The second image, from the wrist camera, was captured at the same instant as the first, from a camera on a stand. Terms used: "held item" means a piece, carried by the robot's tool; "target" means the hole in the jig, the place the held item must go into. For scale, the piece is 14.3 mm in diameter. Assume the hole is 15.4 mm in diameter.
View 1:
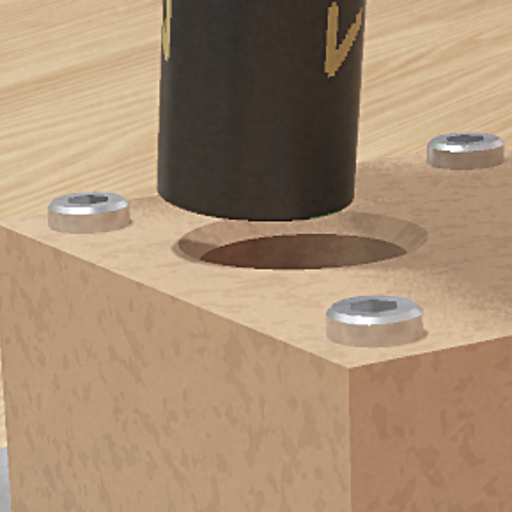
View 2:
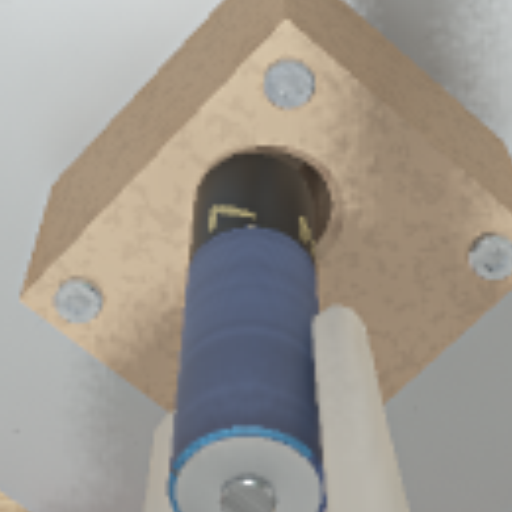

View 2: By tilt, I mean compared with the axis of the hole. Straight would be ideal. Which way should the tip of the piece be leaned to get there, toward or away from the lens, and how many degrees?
Away from the lens, 5.0°

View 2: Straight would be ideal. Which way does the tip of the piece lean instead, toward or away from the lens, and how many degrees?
Toward the lens, 5.0°

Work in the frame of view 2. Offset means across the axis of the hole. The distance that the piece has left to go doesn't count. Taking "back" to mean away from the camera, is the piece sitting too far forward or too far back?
too far forward

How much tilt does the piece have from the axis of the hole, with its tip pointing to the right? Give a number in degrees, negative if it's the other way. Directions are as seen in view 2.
+1.5

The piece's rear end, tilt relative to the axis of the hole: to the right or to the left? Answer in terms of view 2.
left

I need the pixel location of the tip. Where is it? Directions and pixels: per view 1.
(255, 197)

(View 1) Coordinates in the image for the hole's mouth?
(302, 239)

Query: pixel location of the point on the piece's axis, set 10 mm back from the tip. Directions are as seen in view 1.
(261, 59)

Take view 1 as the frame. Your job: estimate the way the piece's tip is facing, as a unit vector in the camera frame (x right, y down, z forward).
[-0.04, 0.91, 0.41]

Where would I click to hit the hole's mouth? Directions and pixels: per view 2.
(270, 212)

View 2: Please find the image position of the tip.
(253, 204)

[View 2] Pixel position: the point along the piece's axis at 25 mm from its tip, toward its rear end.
(251, 326)

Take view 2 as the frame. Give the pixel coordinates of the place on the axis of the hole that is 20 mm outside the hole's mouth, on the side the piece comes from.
(275, 292)

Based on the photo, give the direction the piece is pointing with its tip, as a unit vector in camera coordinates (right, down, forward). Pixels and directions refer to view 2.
[0.05, -0.45, 0.89]

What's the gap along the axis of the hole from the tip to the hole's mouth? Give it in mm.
3.5 mm

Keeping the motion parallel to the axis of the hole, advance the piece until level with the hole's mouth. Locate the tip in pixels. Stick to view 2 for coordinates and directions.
(252, 191)

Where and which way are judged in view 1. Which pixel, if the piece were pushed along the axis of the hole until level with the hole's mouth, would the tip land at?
(256, 244)

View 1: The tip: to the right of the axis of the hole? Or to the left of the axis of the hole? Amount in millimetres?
3.4 mm left
